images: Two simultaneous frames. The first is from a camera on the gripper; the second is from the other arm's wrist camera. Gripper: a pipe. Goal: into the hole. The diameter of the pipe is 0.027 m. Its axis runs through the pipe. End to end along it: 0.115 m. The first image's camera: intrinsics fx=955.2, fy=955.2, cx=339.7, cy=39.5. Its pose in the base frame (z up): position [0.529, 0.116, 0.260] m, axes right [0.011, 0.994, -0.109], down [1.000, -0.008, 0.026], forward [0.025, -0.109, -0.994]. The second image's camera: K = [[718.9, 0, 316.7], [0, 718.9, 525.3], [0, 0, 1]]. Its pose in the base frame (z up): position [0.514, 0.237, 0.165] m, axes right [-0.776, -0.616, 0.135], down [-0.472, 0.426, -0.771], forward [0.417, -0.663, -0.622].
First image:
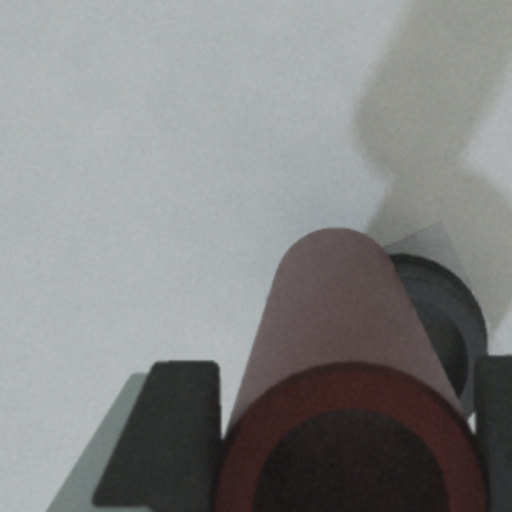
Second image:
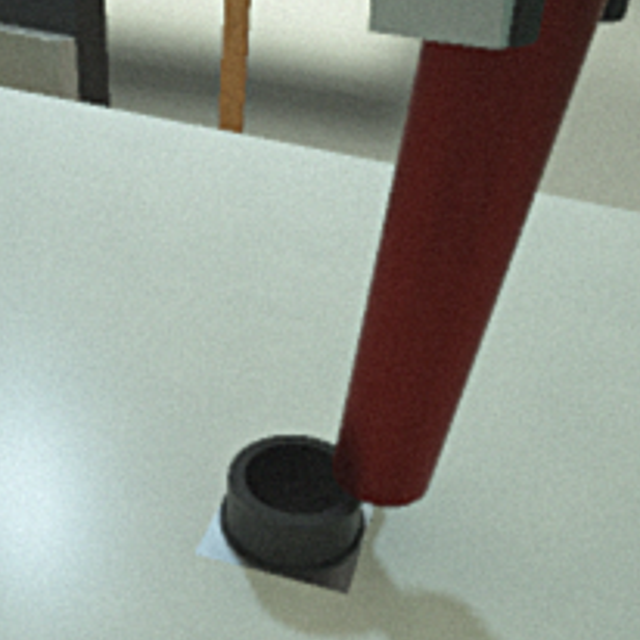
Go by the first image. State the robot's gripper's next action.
Tilt the pipe's back end 3.2° away from the camera, pivoting on its tip. Shift the pipe 12.7 mm right and 18.2 mm away from the camera. Then slide it straight in.
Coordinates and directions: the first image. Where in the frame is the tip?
(335, 291)
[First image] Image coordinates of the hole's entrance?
(402, 364)
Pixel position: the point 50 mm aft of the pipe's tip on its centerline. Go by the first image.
(339, 346)
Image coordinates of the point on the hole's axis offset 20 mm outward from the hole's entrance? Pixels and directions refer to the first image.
(409, 396)
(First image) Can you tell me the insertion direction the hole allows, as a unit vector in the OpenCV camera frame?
[0.00, 0.02, 1.00]
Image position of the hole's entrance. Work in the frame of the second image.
(297, 477)
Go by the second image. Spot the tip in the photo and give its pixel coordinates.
(381, 470)
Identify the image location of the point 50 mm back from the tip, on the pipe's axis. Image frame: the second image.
(428, 306)
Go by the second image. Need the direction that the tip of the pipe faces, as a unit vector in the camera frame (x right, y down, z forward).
[-0.14, 0.66, 0.74]
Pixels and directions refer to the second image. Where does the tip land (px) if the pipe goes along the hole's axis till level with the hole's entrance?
(378, 482)
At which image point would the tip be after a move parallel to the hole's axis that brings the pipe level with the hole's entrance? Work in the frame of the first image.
(336, 286)
